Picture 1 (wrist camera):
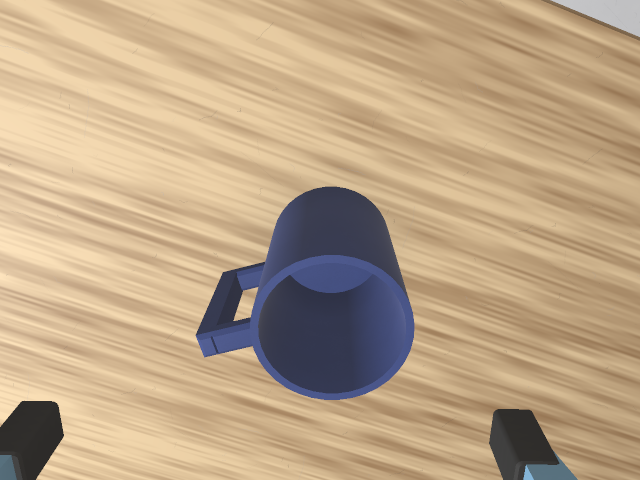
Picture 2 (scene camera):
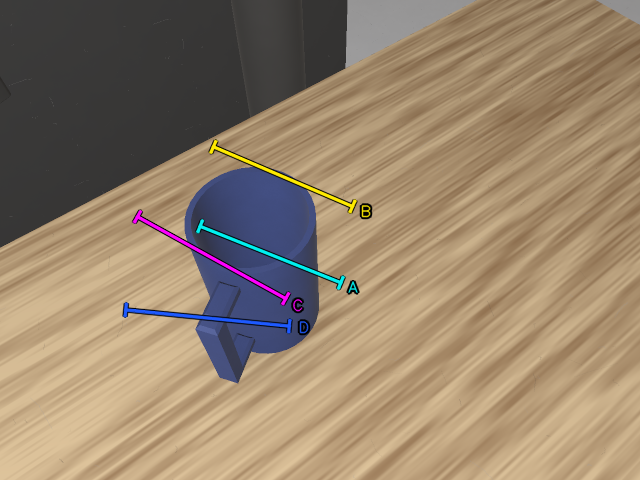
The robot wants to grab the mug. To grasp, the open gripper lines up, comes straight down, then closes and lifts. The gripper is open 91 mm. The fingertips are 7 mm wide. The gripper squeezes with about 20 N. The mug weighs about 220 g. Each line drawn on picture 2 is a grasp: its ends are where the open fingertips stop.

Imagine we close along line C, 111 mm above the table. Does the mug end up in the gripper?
No.
